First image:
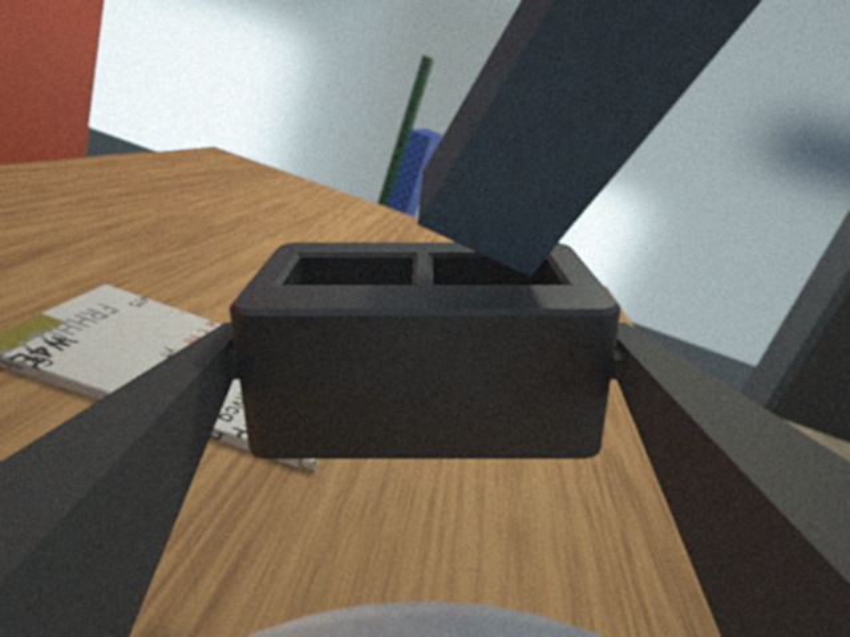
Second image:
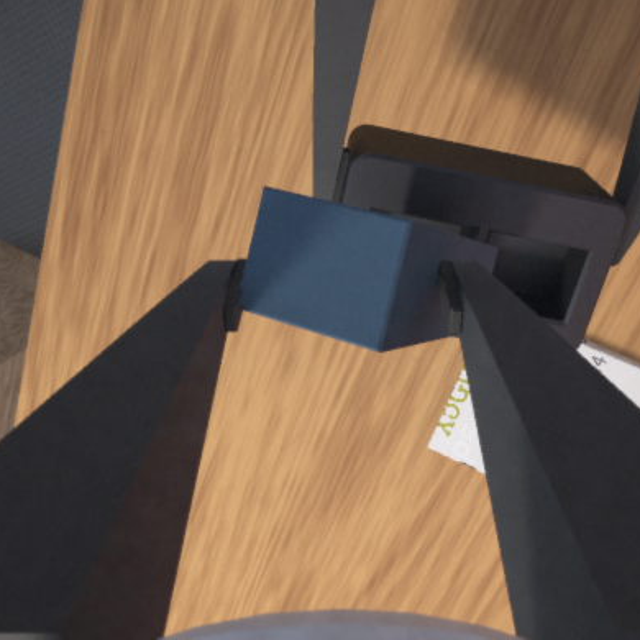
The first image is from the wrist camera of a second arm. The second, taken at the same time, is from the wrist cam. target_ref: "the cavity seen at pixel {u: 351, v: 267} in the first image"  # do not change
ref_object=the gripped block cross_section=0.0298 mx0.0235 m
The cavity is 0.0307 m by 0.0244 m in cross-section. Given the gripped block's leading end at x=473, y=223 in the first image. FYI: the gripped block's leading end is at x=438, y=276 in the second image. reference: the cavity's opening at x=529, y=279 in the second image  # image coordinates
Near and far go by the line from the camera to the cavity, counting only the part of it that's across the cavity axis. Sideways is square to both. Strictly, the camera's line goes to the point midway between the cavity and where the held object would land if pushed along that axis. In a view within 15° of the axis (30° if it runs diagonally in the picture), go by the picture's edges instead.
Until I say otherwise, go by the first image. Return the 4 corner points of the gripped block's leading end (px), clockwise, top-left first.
x=423, y=174, x=520, y=222, x=526, y=275, x=418, y=225
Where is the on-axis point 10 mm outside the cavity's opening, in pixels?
x=349, y=228
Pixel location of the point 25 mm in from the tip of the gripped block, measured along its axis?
x=533, y=138
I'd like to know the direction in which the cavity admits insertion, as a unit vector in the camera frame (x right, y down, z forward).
[0.00, 0.92, 0.39]
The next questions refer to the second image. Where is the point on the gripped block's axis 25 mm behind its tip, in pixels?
x=412, y=273
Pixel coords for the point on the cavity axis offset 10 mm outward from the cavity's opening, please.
x=537, y=294
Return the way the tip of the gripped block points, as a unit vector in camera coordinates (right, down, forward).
[0.36, 0.06, 0.93]
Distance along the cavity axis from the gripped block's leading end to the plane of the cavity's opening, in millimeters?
11 mm
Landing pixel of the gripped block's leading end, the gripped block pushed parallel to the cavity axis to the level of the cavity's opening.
x=433, y=260
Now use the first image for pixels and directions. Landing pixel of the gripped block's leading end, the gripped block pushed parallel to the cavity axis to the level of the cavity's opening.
x=472, y=267
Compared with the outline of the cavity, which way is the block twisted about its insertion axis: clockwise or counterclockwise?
It's twisted counterclockwise.
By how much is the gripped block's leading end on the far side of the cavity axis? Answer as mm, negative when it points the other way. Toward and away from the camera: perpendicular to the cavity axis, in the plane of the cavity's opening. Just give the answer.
-1
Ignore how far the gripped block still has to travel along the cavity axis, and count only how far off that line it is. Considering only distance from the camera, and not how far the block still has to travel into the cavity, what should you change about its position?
Move it farther from the camera
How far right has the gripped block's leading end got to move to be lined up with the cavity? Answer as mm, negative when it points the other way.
-30
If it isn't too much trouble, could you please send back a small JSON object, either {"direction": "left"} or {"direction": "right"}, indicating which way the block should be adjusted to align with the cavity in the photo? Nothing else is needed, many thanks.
{"direction": "left"}
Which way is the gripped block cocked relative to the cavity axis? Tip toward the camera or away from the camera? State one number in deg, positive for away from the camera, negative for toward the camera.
22.0
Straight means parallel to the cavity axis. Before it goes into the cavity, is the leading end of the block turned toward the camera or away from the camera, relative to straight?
away
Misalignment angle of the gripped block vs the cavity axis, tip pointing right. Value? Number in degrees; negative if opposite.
-26.8
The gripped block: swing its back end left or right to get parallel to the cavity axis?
left
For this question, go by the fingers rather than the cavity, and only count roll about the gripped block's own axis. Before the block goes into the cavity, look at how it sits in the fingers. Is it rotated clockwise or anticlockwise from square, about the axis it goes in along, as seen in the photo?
It's rotated clockwise from square.
